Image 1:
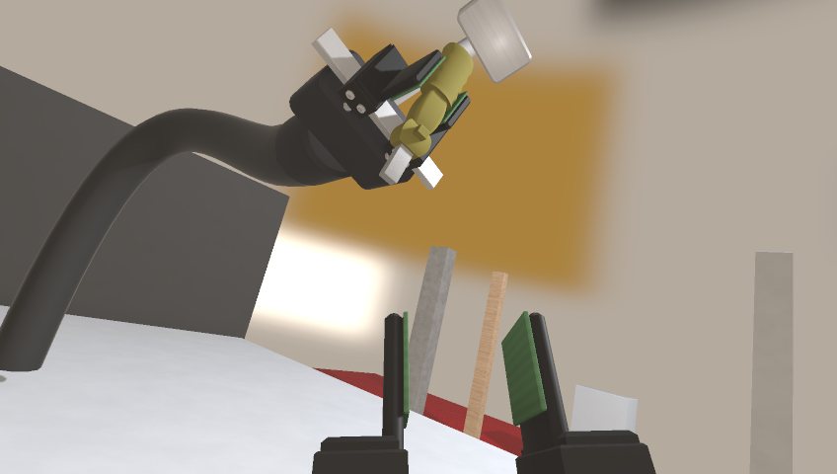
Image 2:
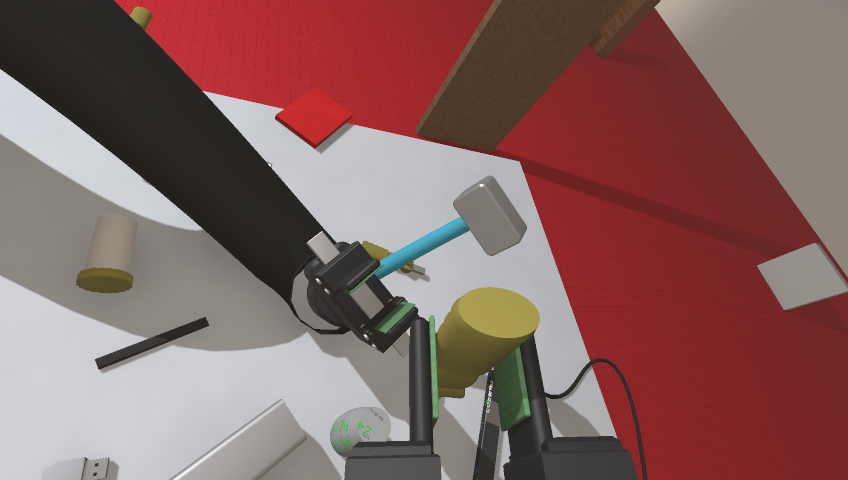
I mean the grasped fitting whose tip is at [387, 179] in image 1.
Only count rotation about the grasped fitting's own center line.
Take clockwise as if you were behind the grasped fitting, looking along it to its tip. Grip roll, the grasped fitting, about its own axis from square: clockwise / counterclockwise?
Clockwise

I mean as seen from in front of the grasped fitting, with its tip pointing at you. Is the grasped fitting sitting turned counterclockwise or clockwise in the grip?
Counterclockwise

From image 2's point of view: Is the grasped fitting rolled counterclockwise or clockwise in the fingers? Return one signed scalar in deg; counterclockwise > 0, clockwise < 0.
-4.6
